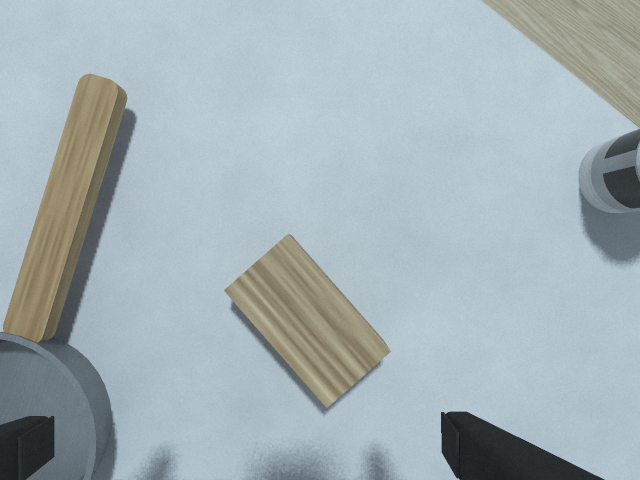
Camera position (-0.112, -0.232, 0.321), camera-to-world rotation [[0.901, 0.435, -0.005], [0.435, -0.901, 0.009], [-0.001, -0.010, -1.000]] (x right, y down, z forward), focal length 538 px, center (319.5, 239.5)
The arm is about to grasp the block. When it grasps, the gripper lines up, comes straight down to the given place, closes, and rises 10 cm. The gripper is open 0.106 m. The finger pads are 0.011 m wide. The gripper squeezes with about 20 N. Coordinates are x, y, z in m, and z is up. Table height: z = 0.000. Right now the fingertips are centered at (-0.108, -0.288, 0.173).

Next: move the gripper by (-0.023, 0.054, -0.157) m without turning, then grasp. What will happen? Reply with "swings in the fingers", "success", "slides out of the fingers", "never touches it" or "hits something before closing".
slides out of the fingers

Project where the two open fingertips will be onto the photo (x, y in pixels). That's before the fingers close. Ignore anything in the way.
(196, 234) and (383, 232)

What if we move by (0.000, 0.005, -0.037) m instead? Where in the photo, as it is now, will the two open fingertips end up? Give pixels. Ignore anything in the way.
(114, 385) and (422, 381)
